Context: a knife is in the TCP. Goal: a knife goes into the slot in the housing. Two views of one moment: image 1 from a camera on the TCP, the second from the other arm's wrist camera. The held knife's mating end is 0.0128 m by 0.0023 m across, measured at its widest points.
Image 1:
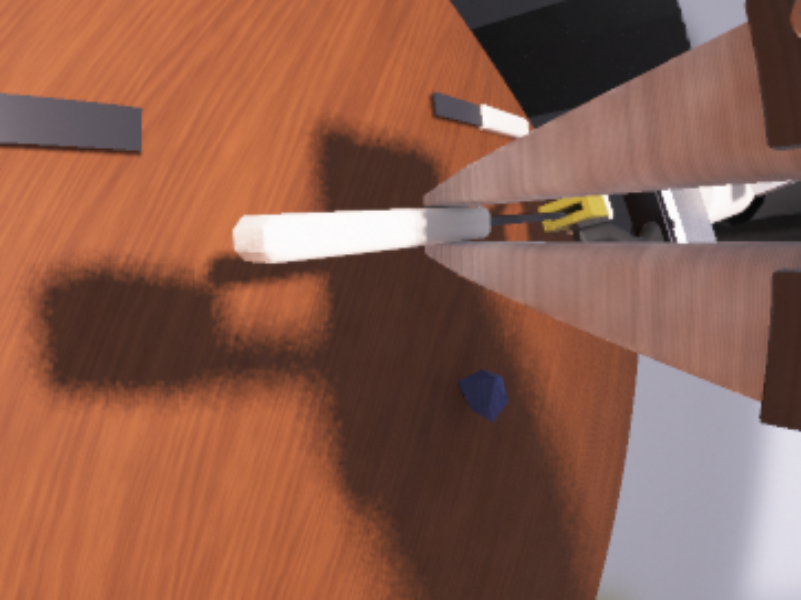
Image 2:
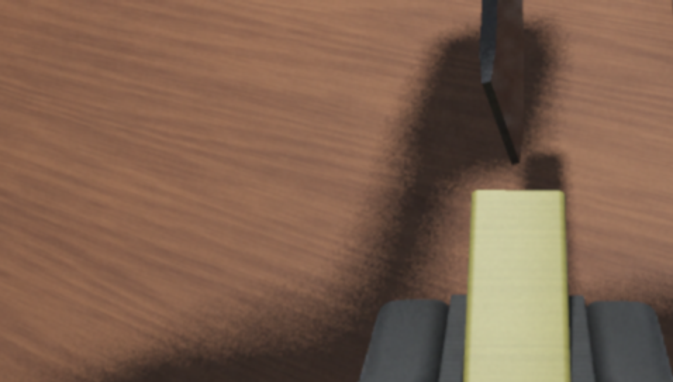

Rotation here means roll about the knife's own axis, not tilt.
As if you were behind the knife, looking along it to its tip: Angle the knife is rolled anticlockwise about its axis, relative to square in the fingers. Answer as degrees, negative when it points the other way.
-0.1
